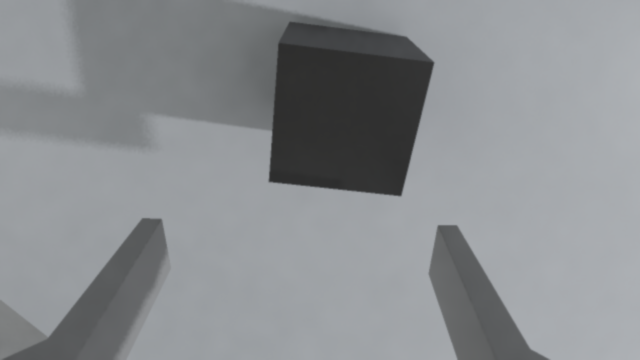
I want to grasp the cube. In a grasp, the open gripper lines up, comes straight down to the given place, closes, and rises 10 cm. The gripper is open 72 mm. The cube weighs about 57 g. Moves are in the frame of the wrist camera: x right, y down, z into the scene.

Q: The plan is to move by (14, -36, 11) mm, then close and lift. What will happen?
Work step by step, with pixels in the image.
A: Open fingertips: (227, 118) and (468, 124)
Their height above the table: 30 mm
Way in: clear.
The fingers overlap it by 10 mm from their tips.
Width at the pads: 40 mm
Once gripped, the pads press on it head-on.
Weight: about 57 g
Center of mass: (342, 104), 2 mm horizontally from the middle of where it's gripped
The pads can hold that.
Answer: It's held firmly, and lifts cleanly.

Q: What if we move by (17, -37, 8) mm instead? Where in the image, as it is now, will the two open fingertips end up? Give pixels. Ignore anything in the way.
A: (237, 114) and (484, 120)

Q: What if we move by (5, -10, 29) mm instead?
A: (213, 201) and (424, 206)

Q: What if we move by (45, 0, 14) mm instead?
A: (332, 237) and (567, 242)

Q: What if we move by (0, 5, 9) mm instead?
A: (178, 258) and (424, 263)

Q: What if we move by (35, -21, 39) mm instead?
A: (303, 171) and (500, 175)

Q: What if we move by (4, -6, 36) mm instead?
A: (214, 212) and (415, 216)

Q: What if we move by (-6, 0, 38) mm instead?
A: (187, 228) and (386, 232)

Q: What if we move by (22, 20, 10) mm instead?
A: (253, 307) and (498, 312)
